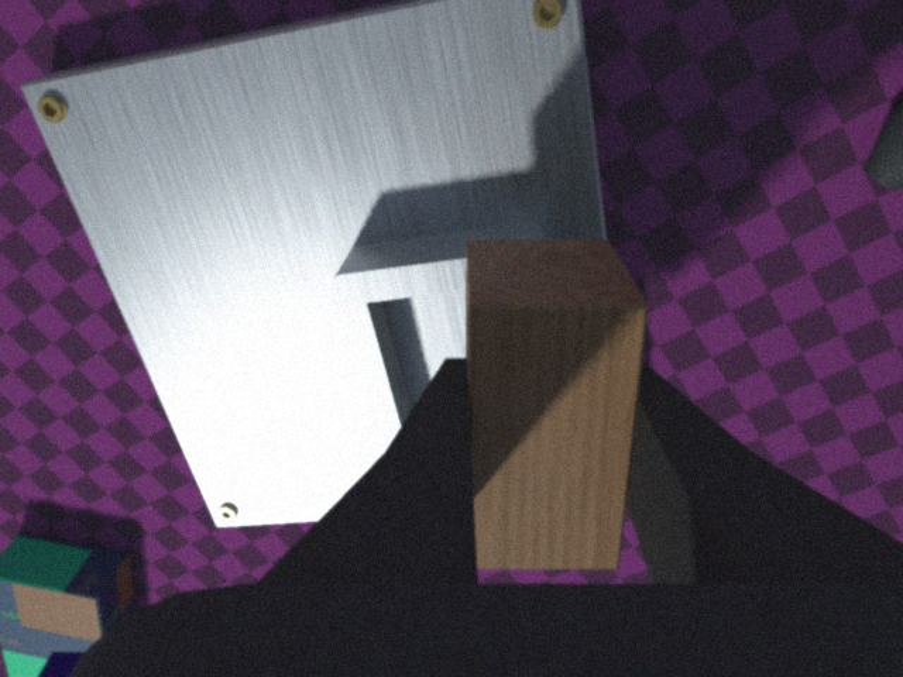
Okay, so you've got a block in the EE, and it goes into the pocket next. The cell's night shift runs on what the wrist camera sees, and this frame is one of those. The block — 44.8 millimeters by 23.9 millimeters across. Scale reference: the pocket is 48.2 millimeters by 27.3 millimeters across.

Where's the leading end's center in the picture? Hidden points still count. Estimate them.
(531, 357)

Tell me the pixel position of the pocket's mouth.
(461, 402)

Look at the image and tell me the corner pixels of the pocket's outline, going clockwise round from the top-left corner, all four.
(365, 302), (509, 284), (546, 491), (420, 499)

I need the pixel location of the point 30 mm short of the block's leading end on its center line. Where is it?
(550, 446)

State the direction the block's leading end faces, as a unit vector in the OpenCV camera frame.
[0.00, -0.41, 0.91]

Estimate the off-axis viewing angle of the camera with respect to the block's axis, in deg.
26°

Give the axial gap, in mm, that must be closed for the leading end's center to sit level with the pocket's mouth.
5.1 mm

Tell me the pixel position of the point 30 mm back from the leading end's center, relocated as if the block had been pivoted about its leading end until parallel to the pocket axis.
(522, 461)

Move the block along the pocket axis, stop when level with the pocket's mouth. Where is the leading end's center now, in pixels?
(532, 343)

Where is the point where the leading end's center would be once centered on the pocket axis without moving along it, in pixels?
(457, 417)

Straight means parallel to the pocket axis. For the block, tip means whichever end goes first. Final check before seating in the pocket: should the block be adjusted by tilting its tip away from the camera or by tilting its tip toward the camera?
It should be adjusted by tilting its tip 6° toward the camera.

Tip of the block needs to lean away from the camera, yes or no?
No

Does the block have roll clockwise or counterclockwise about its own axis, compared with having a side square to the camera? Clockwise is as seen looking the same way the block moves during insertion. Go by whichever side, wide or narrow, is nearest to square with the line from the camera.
clockwise

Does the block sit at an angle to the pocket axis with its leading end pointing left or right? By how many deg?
left, 7°

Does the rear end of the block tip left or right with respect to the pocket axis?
right

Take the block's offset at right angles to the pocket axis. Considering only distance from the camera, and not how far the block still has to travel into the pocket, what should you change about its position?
Move it farther from the camera

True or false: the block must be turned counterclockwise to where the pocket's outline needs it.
True

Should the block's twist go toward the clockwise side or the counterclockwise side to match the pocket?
counterclockwise

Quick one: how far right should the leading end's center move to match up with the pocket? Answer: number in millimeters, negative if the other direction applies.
-11.8

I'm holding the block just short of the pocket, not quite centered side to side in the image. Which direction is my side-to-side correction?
Leftward.

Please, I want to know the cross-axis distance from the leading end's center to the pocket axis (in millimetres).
19.6 mm
